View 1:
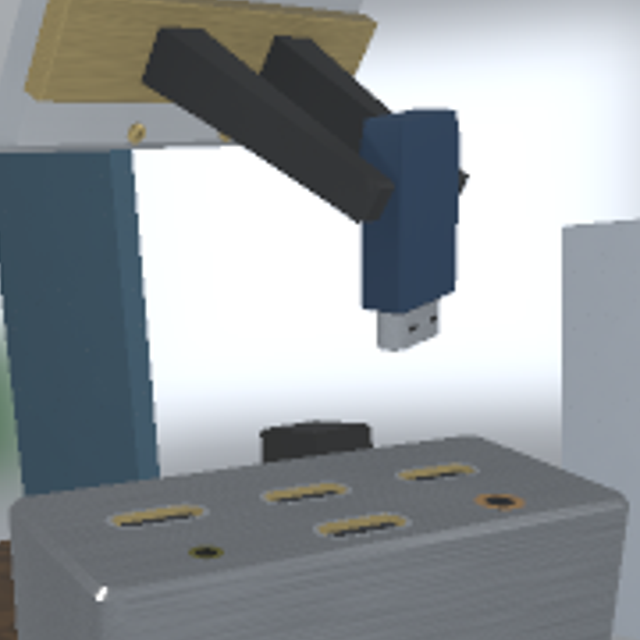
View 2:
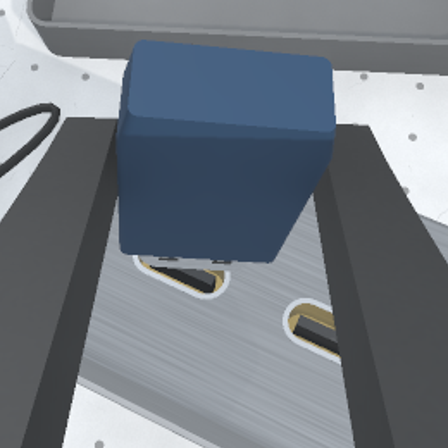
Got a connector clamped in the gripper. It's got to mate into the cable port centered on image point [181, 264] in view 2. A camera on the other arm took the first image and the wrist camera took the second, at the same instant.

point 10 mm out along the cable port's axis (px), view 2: (179, 248)
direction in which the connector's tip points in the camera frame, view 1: [0.04, 0.89, 0.46]

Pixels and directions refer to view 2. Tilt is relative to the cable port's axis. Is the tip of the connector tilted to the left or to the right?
The tip is tilted to the left.

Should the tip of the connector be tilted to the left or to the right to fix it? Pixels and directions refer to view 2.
The tip should be tilted to the right.
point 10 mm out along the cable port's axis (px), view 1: (439, 433)
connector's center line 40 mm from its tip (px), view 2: (222, 131)
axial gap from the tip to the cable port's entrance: 32 mm
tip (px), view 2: (194, 248)
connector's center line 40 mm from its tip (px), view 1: (410, 162)
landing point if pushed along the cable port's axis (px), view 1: (401, 469)

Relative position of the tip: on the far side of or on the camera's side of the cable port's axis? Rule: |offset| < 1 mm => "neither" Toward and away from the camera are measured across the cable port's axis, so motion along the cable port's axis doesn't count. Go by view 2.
camera's side

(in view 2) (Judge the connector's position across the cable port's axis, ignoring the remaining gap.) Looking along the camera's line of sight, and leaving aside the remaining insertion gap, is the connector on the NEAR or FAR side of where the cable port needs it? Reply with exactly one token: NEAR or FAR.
NEAR
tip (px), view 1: (408, 339)
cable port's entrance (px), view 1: (437, 472)
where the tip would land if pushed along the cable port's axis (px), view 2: (196, 299)

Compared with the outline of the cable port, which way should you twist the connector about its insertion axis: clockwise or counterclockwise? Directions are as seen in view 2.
Twist it clockwise.

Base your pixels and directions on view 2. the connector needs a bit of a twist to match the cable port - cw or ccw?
cw
